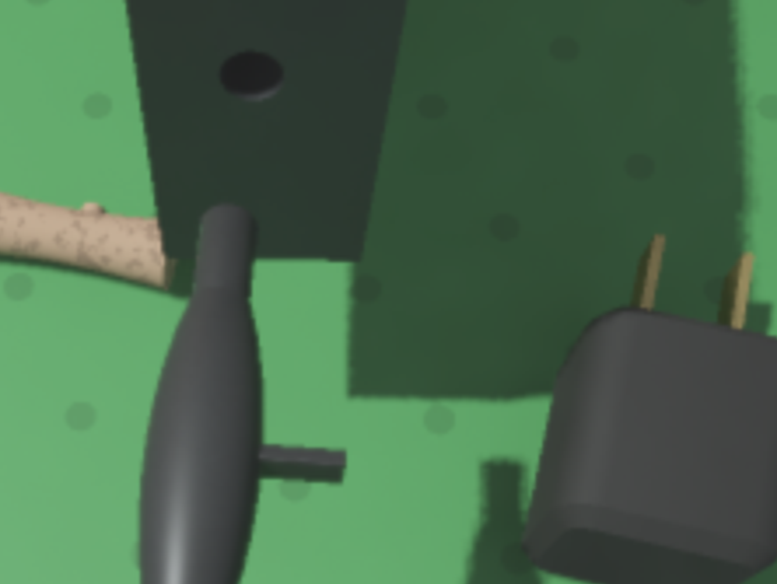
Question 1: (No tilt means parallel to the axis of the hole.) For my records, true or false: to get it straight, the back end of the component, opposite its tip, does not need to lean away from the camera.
False
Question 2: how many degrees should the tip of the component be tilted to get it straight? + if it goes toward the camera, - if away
+4°
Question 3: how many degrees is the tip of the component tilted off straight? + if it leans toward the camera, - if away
-4°
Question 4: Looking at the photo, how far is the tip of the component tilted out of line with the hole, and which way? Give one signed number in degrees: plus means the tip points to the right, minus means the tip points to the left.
3°
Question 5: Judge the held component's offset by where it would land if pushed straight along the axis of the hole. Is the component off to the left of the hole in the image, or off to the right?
It's off to the left.
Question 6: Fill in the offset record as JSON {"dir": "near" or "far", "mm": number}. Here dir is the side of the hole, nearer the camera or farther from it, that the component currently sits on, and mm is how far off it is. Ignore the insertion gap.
{"dir": "far", "mm": 5.5}
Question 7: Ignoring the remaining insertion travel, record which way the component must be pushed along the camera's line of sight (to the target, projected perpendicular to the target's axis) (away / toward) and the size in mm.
Toward, 5.5 mm
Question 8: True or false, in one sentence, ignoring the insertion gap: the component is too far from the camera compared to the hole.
True, it is too far from the camera.
